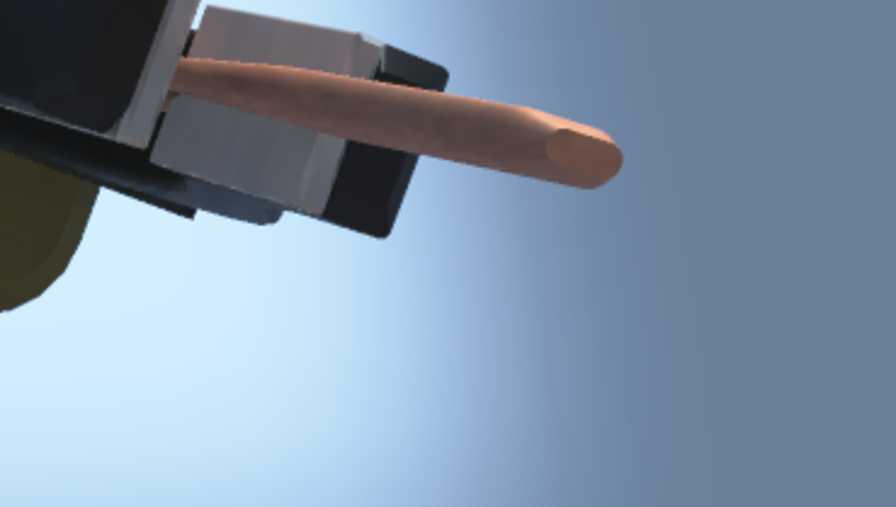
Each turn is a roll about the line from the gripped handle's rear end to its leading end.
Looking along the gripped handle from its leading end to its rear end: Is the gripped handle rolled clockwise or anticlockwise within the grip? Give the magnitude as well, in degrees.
Anticlockwise, 4°
